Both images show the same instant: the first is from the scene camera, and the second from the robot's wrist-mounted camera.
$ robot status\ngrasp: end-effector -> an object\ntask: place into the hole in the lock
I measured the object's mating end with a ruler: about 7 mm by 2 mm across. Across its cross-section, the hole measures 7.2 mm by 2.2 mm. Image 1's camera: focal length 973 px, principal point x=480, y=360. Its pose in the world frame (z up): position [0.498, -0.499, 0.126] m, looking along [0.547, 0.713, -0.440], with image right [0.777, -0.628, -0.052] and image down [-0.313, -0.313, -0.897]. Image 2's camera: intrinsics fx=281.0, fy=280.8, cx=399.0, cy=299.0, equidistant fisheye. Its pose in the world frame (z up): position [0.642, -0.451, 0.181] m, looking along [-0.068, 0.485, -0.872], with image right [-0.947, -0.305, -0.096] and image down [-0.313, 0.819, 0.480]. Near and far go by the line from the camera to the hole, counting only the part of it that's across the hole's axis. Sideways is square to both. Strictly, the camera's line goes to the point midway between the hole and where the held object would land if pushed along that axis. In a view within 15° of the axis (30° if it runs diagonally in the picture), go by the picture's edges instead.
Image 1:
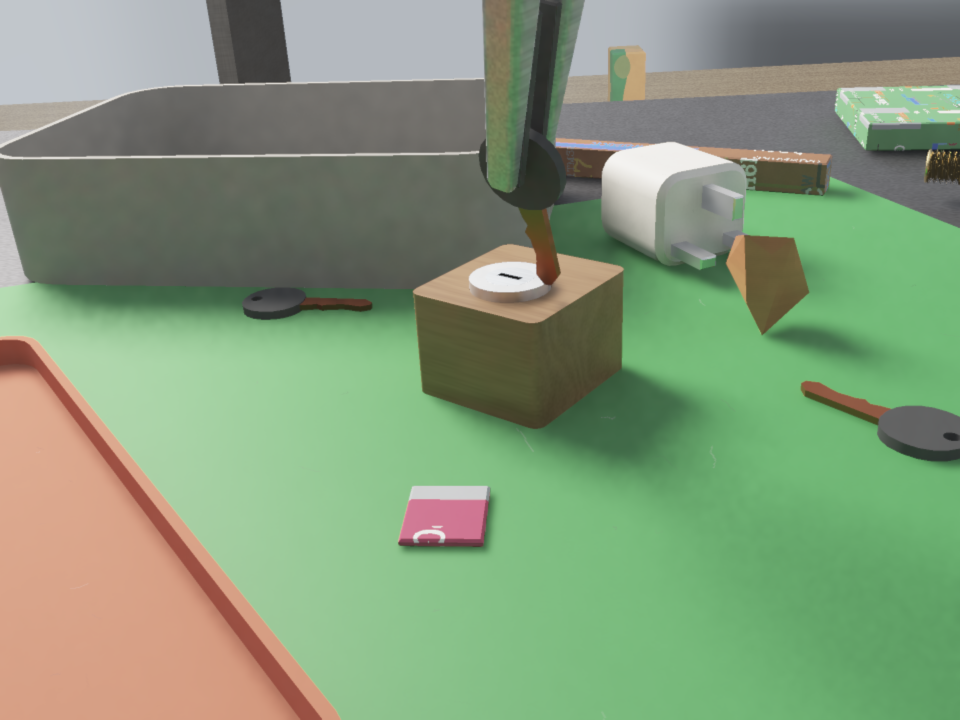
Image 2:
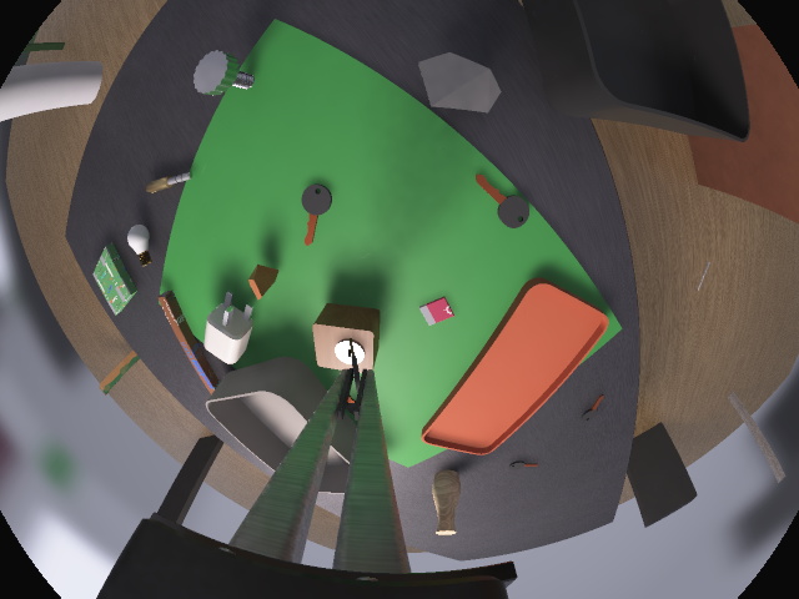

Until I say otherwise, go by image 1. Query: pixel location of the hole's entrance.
x=510, y=276

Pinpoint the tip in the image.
x=549, y=282

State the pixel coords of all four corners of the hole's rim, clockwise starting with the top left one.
x=496, y=275, x=501, y=272, x=523, y=277, x=518, y=280

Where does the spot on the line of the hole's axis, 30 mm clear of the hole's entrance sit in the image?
x=505, y=164

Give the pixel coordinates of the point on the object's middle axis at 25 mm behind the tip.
x=529, y=201

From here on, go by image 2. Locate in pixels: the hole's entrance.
x=349, y=353

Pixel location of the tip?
x=350, y=339

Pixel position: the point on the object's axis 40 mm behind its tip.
x=357, y=380

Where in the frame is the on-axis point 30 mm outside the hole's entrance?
x=338, y=382

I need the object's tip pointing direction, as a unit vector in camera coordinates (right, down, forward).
[-0.24, -0.47, 0.85]

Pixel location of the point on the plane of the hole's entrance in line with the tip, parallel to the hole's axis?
x=350, y=338

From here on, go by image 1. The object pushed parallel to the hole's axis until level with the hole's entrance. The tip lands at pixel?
x=549, y=287

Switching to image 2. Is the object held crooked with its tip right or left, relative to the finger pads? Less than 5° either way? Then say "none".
Left

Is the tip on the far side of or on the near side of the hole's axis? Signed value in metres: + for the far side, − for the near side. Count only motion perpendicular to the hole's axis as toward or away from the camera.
-0.0132

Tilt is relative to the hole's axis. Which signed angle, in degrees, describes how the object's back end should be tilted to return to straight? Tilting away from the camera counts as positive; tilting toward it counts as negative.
+8°

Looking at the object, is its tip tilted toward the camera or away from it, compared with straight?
away

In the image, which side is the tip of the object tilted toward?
Left

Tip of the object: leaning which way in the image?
Left

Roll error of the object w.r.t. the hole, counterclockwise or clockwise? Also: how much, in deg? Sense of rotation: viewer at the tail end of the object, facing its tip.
Counterclockwise, 5°
